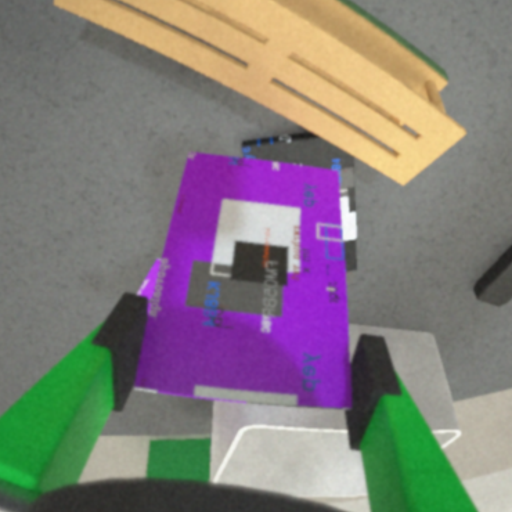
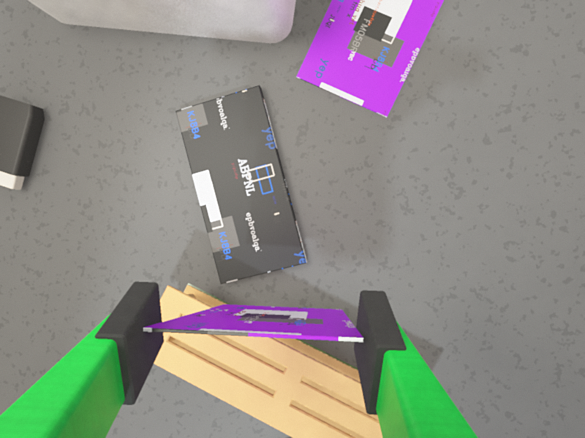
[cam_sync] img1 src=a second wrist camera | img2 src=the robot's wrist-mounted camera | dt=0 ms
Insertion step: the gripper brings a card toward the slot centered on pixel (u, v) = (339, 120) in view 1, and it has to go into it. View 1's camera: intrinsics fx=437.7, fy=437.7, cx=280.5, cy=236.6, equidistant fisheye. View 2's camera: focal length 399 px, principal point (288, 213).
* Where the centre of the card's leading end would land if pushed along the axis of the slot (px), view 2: (282, 306)
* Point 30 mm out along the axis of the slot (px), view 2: (218, 354)
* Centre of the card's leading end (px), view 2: (282, 307)
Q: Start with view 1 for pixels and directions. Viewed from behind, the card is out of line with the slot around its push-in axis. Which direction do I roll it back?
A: Clockwise
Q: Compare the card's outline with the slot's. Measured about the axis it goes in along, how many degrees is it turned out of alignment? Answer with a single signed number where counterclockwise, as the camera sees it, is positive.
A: +24 degrees
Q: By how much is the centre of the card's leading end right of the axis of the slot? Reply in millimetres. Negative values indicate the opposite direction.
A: -25
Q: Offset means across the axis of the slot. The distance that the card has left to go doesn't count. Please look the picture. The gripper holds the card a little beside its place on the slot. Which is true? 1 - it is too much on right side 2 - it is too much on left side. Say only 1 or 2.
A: 2
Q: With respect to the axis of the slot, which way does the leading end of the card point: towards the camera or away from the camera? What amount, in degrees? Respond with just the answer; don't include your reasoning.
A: 1° away
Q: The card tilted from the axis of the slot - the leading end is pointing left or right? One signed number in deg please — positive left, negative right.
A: 2
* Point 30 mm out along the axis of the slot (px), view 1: (341, 180)
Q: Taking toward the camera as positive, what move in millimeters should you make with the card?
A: 15 mm
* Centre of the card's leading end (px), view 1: (264, 161)
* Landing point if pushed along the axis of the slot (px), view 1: (266, 146)
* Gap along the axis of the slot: 8 mm
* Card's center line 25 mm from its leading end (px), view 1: (259, 213)
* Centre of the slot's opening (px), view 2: (231, 343)
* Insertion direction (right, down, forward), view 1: [0.08, -0.79, 0.61]
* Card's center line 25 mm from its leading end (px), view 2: (276, 312)
